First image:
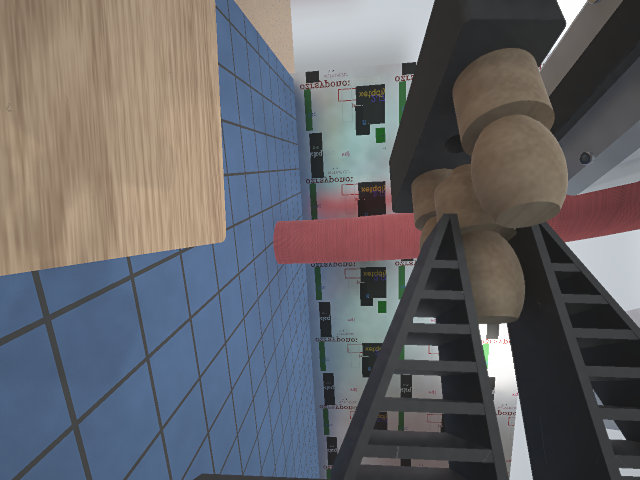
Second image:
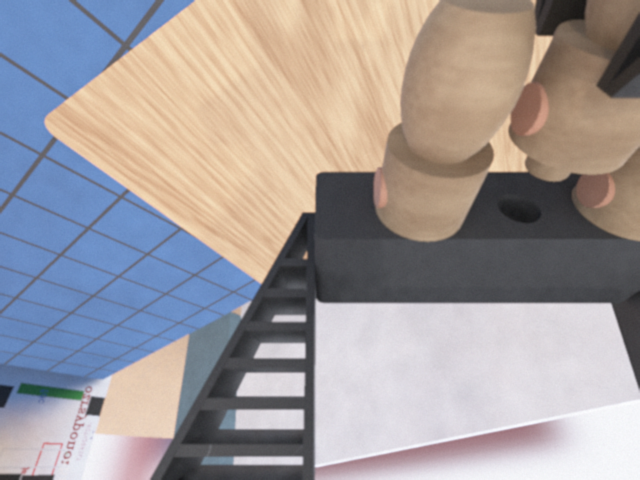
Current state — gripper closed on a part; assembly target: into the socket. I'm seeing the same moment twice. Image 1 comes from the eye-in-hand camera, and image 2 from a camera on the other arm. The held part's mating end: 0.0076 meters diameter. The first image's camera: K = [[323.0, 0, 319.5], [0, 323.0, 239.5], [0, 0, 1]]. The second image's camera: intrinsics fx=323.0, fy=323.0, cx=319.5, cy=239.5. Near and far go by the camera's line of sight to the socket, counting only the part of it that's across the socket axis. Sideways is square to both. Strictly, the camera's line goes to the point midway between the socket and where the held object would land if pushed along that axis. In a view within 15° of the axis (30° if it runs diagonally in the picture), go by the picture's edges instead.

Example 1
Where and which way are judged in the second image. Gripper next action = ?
It's lined up and straight, so guide it straight in.
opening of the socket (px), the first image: (459, 143)
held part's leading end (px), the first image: (464, 172)
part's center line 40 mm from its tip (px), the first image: (490, 311)
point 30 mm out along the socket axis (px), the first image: (475, 234)
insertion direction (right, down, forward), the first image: [0.03, -0.91, 0.41]
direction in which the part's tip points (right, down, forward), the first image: [0.03, -0.91, 0.41]
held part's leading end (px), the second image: (545, 168)
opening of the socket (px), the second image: (518, 208)
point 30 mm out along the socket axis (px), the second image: (622, 53)
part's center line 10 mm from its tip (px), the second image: (578, 118)
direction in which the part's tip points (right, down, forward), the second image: [0.00, 0.64, 0.77]
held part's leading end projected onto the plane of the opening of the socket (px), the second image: (518, 208)
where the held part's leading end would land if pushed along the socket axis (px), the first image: (459, 143)
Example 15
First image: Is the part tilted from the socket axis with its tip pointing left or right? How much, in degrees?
0 degrees
